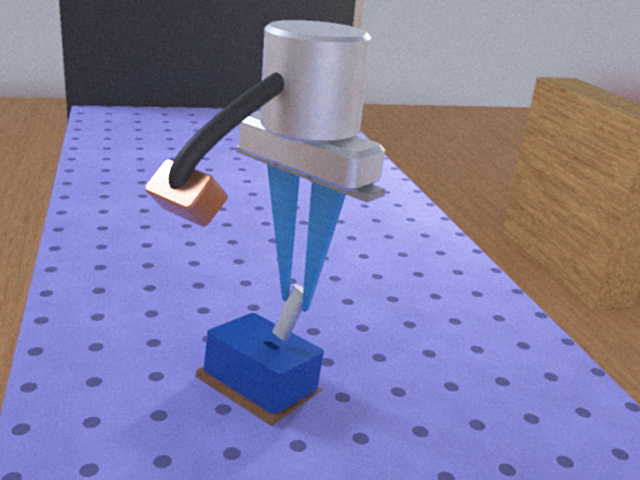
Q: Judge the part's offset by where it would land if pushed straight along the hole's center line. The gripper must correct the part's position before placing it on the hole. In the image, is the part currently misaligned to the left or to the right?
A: To the right
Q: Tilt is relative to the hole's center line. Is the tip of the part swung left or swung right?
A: It's swung left.
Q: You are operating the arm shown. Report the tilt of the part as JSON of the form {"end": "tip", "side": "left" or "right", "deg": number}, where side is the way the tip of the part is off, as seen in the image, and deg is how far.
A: {"end": "tip", "side": "left", "deg": 16}
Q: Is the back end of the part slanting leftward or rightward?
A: It slants rightward.
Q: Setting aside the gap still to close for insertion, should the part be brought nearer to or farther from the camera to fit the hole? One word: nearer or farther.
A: nearer
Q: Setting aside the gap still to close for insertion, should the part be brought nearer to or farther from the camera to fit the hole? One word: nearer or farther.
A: nearer
